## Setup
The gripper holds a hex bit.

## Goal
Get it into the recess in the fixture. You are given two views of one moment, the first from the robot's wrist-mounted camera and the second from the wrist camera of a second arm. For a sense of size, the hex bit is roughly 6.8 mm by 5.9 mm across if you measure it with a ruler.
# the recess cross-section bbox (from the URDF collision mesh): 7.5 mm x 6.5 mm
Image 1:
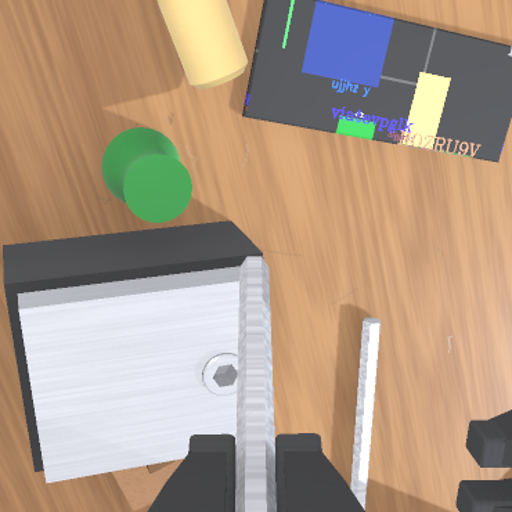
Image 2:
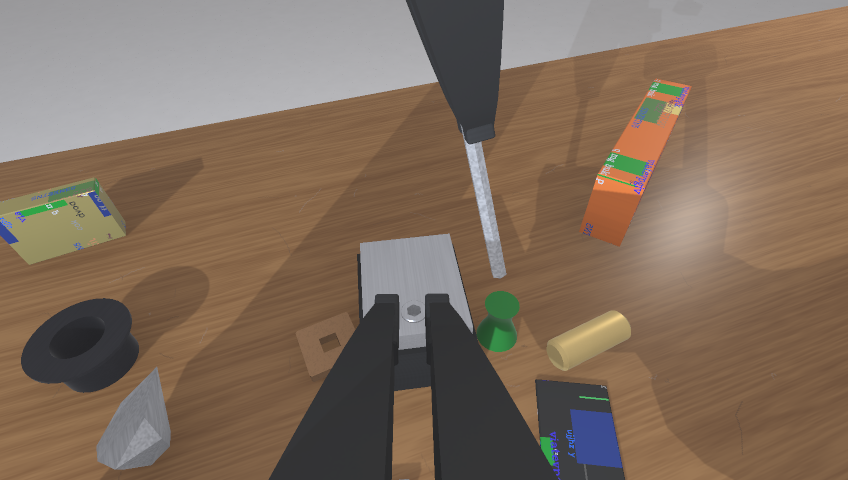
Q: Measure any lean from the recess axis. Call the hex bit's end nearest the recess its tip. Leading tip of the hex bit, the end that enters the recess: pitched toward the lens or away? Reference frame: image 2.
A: Toward the lens
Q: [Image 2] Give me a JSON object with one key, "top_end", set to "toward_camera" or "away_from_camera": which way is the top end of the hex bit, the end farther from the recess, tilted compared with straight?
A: {"top_end": "away_from_camera"}
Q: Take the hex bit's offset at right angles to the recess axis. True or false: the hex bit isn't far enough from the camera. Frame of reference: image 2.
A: False
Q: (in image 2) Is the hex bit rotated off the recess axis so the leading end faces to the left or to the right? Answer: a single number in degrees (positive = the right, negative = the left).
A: 15
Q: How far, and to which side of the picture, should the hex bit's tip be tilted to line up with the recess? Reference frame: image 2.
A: 15° to the left
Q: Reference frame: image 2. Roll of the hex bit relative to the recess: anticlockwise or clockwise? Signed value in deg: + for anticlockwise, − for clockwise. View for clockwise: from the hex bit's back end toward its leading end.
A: 0
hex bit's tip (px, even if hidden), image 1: (254, 266)
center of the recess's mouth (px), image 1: (225, 375)
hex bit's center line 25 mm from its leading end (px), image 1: (254, 326)
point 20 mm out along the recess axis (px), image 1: (244, 408)
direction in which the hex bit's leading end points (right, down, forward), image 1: [-0.02, -0.57, 0.82]
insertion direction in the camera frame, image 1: [-0.29, -0.38, 0.88]
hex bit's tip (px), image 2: (499, 274)
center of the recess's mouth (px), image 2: (413, 310)
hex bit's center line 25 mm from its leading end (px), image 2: (489, 227)
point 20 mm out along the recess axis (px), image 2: (412, 284)
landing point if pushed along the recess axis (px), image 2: (494, 306)
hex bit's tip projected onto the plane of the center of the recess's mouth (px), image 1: (229, 238)
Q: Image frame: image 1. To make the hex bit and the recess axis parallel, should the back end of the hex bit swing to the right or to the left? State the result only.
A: right
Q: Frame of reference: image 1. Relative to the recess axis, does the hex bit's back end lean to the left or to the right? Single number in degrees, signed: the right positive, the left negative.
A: -15
